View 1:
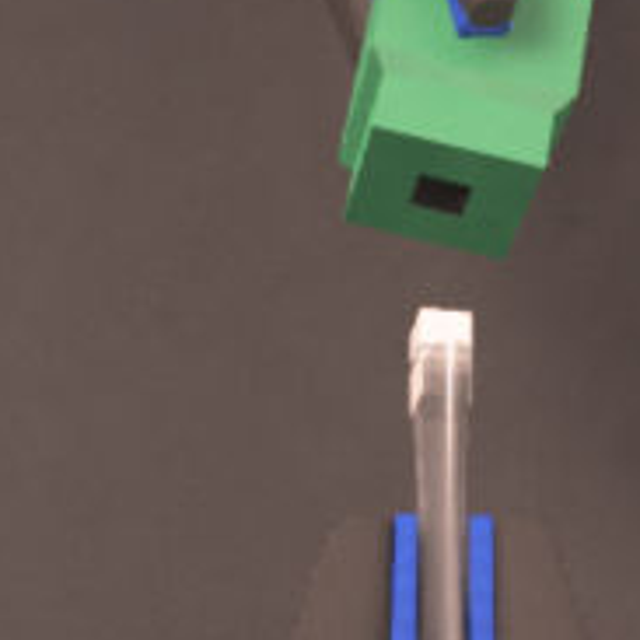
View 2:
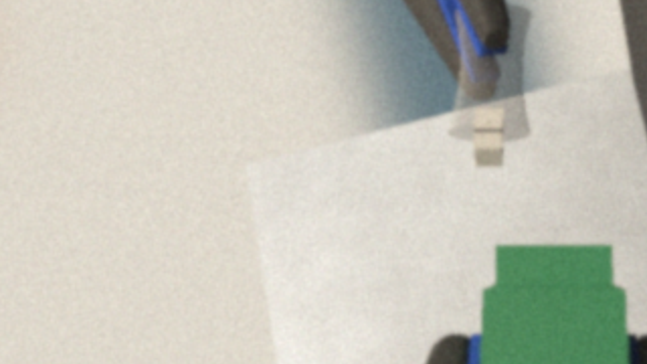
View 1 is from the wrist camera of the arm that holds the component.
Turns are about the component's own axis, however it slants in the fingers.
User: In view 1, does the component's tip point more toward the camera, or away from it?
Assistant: Away
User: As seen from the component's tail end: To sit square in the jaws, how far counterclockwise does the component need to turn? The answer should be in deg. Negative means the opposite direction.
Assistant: +11.0
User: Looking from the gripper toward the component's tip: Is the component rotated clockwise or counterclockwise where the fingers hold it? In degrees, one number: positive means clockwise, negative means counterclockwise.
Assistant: +11.0
